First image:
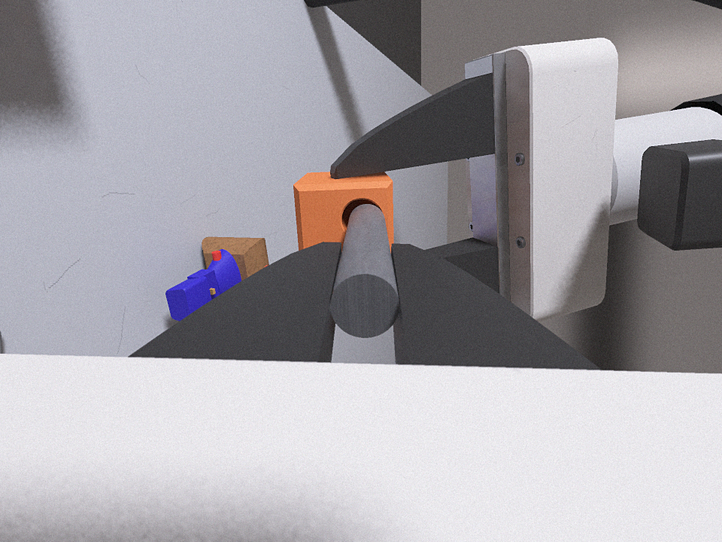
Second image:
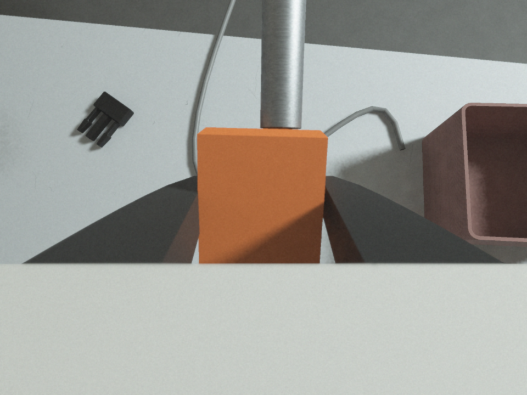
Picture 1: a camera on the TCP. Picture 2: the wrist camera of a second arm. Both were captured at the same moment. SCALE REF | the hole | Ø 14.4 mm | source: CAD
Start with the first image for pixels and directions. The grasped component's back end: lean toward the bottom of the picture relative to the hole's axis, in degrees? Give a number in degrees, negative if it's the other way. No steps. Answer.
0.9
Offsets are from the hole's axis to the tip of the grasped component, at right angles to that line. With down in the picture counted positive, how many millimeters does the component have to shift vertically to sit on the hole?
-0.8 mm
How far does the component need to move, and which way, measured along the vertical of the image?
0.8 mm toward the top
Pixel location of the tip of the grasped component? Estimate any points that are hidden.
(366,222)
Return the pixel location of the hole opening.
(361,219)
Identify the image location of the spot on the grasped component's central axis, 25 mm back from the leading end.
(366,239)
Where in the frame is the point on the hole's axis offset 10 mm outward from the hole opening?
(362,225)
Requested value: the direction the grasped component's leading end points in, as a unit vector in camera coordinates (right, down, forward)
[0.02, -0.31, 0.95]
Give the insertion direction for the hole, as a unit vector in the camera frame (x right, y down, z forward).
[-0.02, -0.30, 0.95]
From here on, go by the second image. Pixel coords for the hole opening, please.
(283,129)
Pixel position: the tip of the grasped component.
(280,128)
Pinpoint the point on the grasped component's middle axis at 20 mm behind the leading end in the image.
(282,60)
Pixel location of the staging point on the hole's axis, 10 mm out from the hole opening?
(284,96)
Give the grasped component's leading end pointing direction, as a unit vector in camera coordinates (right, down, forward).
[-0.02, 0.99, 0.16]
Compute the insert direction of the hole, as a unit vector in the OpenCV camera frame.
[-0.03, 0.98, 0.20]
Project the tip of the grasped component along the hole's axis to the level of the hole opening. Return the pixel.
(280,129)
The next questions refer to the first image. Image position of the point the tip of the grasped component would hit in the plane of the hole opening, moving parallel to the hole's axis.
(366,221)
